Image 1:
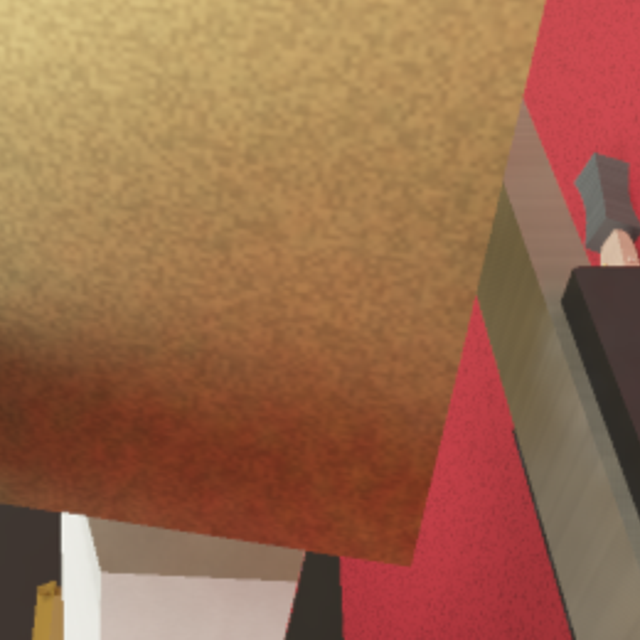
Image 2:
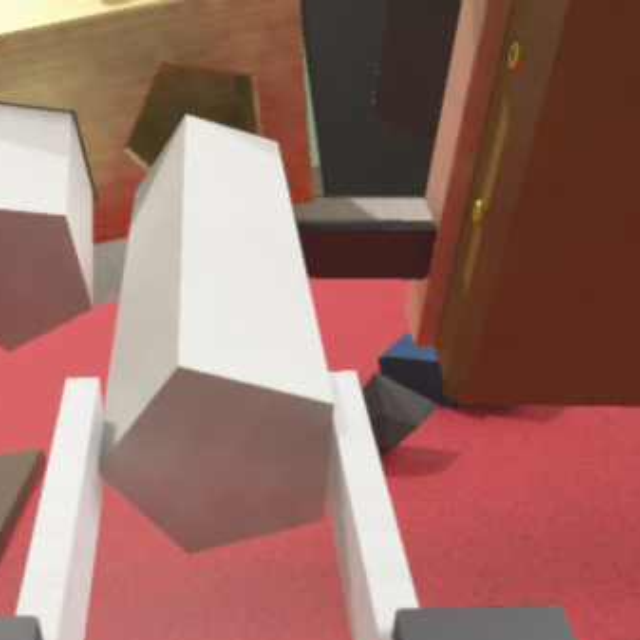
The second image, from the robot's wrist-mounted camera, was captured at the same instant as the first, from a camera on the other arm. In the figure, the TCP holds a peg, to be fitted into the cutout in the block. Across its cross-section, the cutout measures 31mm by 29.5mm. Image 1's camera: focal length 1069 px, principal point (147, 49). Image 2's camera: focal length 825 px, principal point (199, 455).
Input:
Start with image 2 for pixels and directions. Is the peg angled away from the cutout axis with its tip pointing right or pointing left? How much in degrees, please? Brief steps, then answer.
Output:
Tip at (212, 190)
50 mm back along its center line: (217, 311)
If it were straight, that would be at (247, 316)
The difference has a component of 27.4 px left
At about 6.23 px/mm, that's 27.4 / 6.23 = 4.4 mm
Its rear end leans asin(4.4 / 50) = 5° that way, so its tip points right
So: 5° right

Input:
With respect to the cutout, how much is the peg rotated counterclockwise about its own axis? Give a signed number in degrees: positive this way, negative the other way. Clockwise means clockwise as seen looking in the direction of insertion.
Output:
-8

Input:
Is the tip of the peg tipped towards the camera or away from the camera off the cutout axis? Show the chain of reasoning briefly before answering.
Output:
Tip at (212, 190)
50 mm back along its center line: (217, 311)
If it were straight, that would be at (247, 316)
The difference has a component of 12.4 px towards the camera
At about 5.33 px/mm, that's 12.4 / 5.33 = 2.3 mm
Its rear end leans asin(2.3 / 50) = 3° that way, so its tip points away from the camera
So: away

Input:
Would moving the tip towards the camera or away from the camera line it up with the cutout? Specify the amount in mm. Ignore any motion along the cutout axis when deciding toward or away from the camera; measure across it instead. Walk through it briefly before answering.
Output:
Image 2: tip at (212, 190), cutout at (199, 134)
Image 1: tip at (198, 454), cutout at (169, 295)
Let g be the gap along the axis, d the offset away from image 2's camera, and s the offset to the right in image 2
s ≈ -0.3 mm
In image 2 it looks 11.1 mm out along the axis: 0.35 g + 0.94 d = 11.1
In image 1 it looks 16.3 mm out along the axis: 0.71 g + 0.16 d + 0.68 s = 16.3
Solving: g = 22.5 mm, d = 3.4 mm
So: 3.4 mm towards
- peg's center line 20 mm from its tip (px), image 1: (187, 551)
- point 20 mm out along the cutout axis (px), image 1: (164, 434)
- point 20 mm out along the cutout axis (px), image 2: (208, 169)
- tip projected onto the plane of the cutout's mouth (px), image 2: (201, 150)
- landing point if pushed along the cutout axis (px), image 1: (207, 300)

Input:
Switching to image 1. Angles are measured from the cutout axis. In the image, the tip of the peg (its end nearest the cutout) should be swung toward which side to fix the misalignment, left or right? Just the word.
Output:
left

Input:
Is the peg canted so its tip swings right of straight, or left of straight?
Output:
Right
